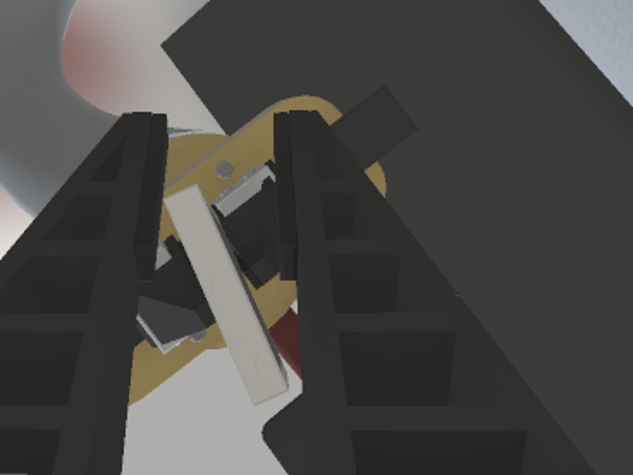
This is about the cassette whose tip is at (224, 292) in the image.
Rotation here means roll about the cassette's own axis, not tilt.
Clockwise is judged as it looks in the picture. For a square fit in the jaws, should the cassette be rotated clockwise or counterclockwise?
Counterclockwise

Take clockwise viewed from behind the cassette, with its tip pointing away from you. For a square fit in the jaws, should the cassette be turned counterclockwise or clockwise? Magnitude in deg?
13 degrees clockwise
